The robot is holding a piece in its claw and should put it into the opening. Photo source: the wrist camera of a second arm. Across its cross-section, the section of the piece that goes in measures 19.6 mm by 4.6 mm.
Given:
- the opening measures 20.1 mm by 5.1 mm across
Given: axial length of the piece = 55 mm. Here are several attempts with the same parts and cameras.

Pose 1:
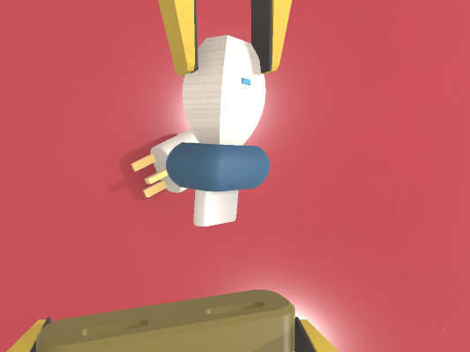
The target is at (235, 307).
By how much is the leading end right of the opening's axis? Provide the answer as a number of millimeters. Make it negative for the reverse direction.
-5.8
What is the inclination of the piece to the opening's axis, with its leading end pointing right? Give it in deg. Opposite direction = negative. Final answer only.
-6
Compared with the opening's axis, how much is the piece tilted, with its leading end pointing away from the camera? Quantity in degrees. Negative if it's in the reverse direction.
0
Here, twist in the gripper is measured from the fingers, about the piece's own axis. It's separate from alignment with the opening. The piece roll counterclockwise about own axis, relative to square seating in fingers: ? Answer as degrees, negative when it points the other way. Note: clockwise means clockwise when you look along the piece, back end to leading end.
30
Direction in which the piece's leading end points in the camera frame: [-0.05, 0.98, 0.20]

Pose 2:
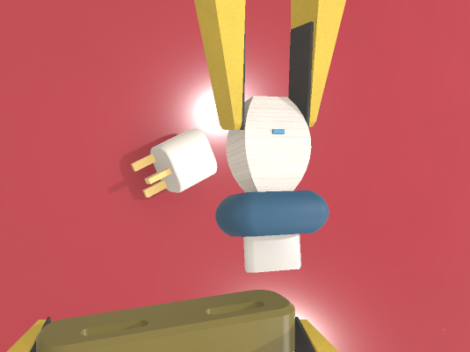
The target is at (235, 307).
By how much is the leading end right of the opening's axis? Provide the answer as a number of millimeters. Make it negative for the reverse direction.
12.1
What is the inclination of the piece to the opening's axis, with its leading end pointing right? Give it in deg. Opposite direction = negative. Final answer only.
2
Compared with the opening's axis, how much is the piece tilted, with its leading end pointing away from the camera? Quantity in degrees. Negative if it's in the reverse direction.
-11
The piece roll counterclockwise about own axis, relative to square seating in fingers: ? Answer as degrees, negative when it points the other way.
0
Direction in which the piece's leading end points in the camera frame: [0.05, 1.00, -0.01]

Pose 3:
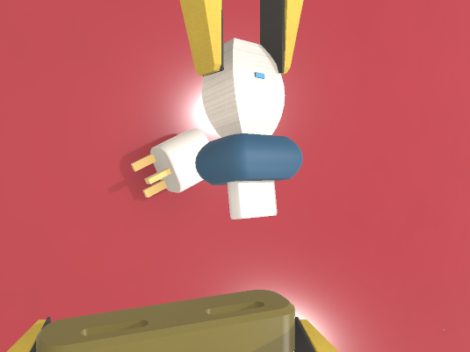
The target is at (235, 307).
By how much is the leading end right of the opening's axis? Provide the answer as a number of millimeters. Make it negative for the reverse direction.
6.4
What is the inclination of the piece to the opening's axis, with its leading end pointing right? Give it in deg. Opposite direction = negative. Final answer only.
4
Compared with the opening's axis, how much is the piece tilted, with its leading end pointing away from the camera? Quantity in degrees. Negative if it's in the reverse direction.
-10
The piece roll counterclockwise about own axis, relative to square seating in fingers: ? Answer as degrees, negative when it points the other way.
11
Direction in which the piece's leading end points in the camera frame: [0.09, 1.00, 0.00]

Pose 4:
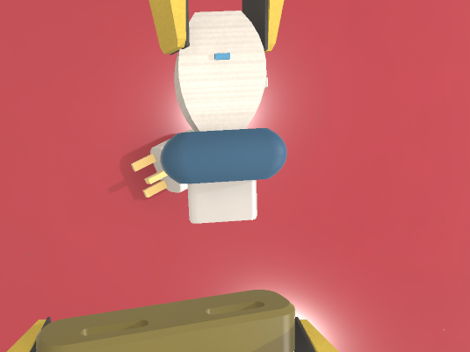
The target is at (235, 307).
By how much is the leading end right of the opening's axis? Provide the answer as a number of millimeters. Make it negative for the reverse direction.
-3.1
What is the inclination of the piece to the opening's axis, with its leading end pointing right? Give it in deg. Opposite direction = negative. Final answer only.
1
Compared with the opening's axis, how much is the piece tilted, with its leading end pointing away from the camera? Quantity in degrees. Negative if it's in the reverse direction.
-2
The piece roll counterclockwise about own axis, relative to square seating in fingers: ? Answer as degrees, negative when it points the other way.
-19
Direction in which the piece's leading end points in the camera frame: [0.06, 0.99, 0.15]

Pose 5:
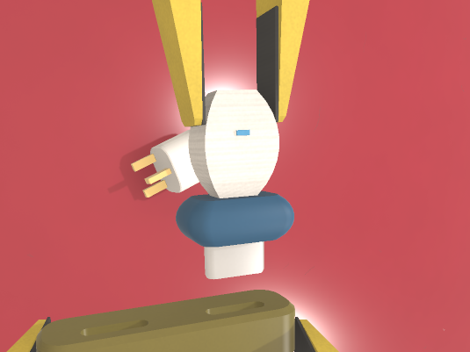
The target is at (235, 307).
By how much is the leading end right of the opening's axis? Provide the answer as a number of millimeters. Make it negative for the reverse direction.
0.0
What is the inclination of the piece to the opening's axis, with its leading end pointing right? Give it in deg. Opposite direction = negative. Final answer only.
0
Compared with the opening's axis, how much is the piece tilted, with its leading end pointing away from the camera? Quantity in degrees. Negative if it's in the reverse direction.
0
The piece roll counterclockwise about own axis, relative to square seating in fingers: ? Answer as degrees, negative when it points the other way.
0
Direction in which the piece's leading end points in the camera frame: [0.05, 0.98, 0.19]

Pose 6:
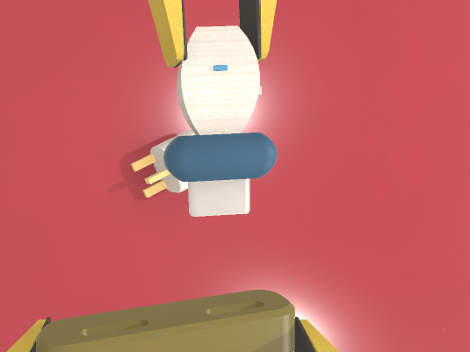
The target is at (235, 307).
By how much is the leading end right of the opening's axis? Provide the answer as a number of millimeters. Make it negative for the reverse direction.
-4.4
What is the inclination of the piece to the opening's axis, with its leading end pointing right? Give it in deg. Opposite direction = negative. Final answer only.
0
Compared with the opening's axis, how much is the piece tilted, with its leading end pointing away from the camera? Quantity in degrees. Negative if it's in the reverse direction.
0
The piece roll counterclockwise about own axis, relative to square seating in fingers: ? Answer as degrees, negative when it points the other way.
-12
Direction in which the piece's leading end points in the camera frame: [0.05, 0.98, 0.19]

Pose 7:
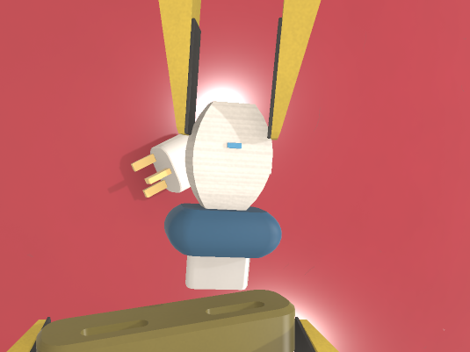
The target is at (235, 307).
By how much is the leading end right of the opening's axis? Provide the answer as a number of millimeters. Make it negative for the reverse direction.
-5.9
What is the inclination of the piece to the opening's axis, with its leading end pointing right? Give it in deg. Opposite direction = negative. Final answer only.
-6
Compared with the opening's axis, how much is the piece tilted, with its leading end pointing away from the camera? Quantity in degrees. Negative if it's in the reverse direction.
-2
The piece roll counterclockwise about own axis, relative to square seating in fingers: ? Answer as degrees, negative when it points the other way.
19
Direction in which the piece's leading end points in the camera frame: [-0.06, 0.98, 0.16]

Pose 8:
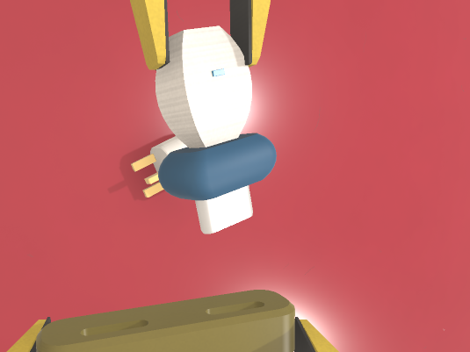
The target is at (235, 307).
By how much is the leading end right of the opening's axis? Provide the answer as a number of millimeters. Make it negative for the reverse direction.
-1.7
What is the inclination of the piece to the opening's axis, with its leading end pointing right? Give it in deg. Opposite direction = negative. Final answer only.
8
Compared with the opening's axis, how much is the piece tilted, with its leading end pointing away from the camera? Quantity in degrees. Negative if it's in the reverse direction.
6
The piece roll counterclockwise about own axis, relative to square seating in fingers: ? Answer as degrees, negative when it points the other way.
16
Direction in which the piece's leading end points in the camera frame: [0.21, 0.94, 0.27]
